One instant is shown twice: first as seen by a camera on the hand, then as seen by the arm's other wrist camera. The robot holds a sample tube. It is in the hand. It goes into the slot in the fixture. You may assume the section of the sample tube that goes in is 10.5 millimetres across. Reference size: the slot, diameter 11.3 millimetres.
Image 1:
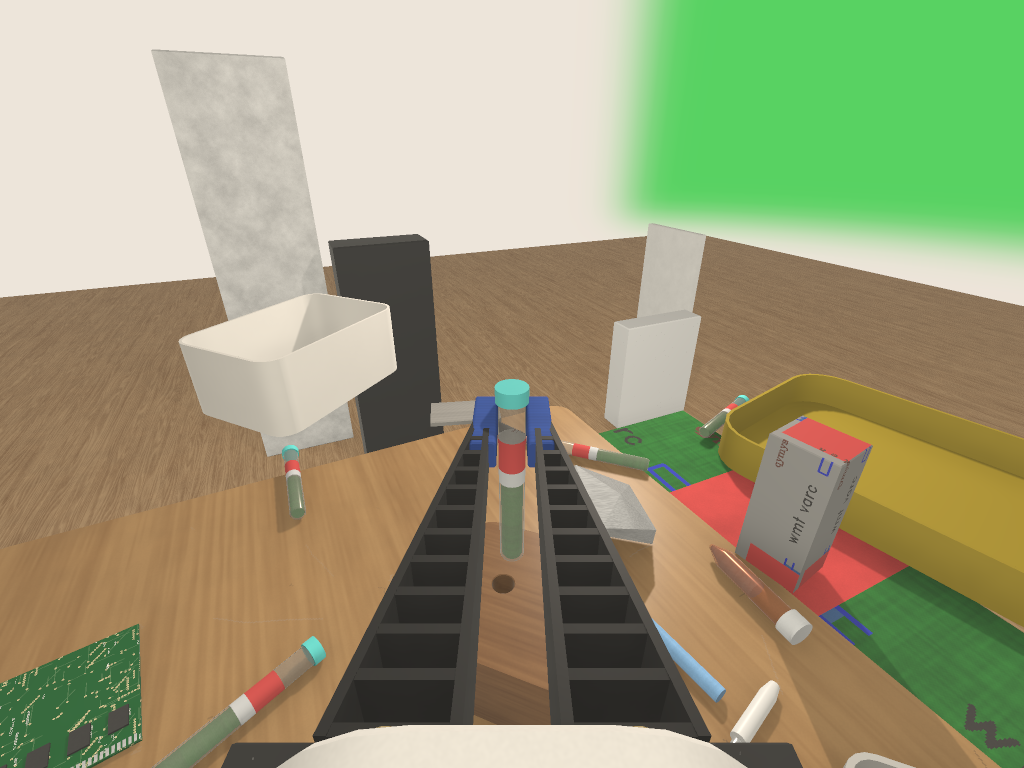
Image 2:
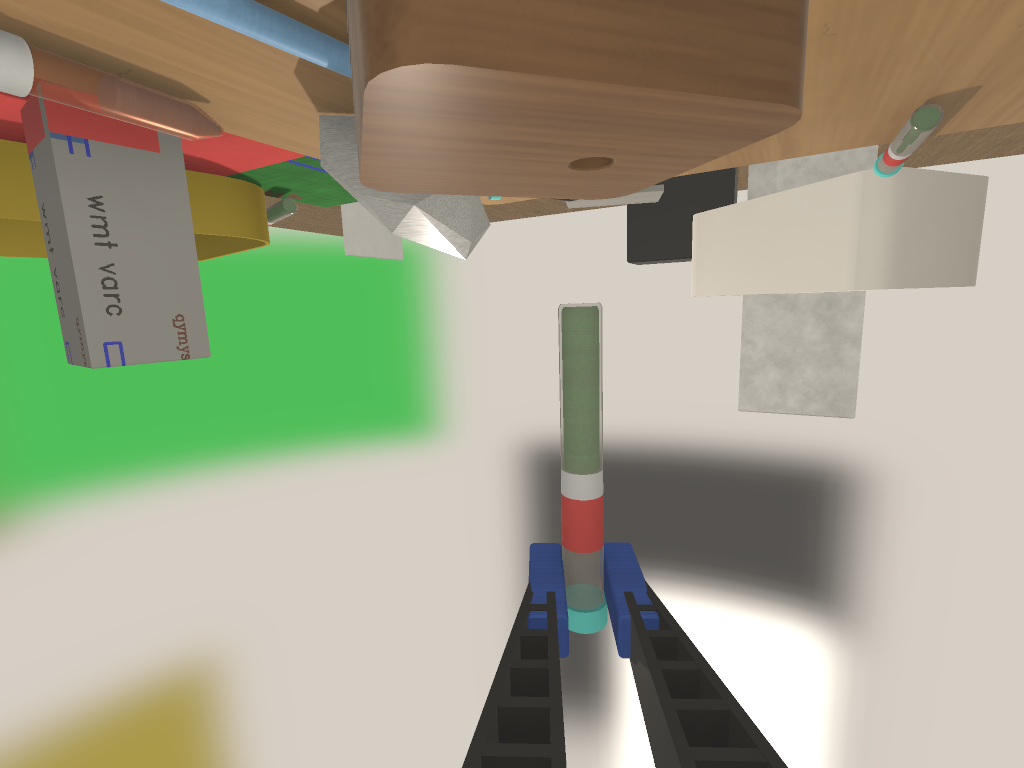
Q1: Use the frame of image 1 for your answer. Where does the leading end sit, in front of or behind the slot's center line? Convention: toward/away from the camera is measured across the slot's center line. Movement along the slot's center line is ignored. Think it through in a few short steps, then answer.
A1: Image 1: leading end at (512, 553), slot at (503, 583)
Image 2: leading end at (580, 303), slot at (591, 164)
Let g be the gap along the axis, d the offset away from image 1's camera, and s the offset to the right in image 1
s ≈ 4.2 mm
In image 1 it looks 12.4 mm out along the axis: 0.64 g + 0.77 d - 0.01 s = 12.4
In image 2 it looks 30.1 mm out along the axis: 0.97 g + 0.25 d - 0.02 s = 30.1
Solving: g = 34.3 mm, d = -12.4 mm
So: In front

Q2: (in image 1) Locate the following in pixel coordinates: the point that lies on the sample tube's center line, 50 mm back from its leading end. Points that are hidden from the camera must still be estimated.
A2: (512, 461)

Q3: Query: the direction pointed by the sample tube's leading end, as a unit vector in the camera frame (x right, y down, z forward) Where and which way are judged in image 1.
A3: [0.00, 0.89, 0.46]

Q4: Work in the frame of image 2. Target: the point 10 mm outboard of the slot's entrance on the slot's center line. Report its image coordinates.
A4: (591, 205)

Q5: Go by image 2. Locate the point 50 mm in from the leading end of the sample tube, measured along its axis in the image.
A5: (582, 500)

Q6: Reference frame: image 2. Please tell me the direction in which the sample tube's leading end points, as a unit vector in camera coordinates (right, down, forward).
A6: [-0.03, -0.99, -0.16]

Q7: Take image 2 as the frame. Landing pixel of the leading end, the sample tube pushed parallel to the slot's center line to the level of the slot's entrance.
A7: (578, 149)

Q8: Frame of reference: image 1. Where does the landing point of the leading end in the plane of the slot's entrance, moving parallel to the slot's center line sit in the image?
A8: (512, 605)
